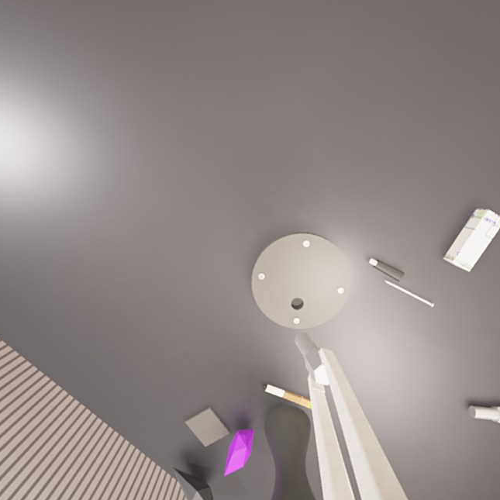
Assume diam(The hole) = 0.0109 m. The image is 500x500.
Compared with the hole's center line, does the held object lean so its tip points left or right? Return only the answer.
left

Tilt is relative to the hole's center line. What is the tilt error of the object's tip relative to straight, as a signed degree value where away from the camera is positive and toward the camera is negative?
-6.6°

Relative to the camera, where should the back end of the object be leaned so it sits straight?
Toward the camera

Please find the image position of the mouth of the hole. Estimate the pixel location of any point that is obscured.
[297, 303]

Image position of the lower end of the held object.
[302, 339]

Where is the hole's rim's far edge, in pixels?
[298, 309]

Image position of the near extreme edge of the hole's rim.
[296, 297]

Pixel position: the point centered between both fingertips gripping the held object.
[319, 363]

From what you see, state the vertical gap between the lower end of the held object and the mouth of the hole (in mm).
64

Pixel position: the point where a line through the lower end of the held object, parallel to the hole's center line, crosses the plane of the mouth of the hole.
[294, 304]

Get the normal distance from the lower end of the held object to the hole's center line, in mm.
2
